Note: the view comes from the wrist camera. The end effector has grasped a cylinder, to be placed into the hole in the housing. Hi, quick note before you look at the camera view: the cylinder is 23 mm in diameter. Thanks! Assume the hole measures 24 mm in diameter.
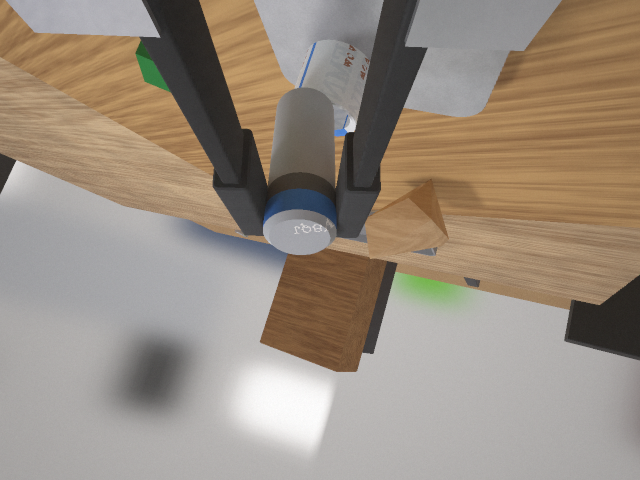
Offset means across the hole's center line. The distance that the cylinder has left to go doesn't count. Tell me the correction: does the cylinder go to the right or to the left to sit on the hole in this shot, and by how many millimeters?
To the right, 7.6 millimeters
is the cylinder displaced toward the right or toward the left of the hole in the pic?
toward the left
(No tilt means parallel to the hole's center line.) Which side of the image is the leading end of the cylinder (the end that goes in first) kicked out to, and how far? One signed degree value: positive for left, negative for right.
10°
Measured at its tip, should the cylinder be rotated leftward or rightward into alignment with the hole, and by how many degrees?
Rightward, 10°
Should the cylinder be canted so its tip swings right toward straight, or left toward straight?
Right
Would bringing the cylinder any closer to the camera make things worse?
Yes
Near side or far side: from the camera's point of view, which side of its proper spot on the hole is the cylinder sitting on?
Near side
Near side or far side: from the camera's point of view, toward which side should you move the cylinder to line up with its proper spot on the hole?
Far side
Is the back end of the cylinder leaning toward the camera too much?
Yes
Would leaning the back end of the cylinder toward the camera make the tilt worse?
Yes
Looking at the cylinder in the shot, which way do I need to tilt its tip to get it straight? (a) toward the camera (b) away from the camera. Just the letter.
a
